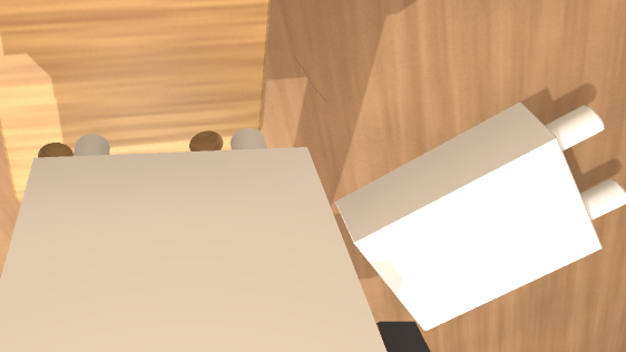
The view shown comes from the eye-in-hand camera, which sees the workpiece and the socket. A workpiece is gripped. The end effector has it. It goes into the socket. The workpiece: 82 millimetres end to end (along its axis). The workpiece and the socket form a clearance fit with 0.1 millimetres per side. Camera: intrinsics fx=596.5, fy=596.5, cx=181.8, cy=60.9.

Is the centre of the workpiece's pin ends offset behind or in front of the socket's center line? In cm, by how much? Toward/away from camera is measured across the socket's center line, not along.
0.38 cm in front
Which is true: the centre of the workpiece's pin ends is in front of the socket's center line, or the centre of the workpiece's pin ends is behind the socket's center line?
in front
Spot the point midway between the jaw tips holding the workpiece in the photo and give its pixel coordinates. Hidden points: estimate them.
[183, 341]
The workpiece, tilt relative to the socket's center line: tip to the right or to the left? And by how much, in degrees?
3° right
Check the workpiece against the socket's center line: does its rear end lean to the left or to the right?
left
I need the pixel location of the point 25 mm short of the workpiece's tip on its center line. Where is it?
[173, 211]
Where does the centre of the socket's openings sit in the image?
[132, 150]
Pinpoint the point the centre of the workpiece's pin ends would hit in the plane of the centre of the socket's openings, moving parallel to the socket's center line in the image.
[169, 134]
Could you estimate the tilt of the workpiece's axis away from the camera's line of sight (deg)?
36
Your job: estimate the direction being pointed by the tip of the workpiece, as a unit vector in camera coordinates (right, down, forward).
[-0.05, -0.47, 0.88]
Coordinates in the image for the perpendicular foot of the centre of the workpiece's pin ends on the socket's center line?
[132, 159]
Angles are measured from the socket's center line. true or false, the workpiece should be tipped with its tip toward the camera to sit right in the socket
true
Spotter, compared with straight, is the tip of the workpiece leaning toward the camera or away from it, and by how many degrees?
Away from the camera, 4°
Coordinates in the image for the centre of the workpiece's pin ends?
[170, 143]
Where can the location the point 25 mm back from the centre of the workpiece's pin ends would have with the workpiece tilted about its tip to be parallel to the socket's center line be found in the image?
[181, 216]
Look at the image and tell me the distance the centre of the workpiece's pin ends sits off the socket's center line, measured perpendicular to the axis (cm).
1.08
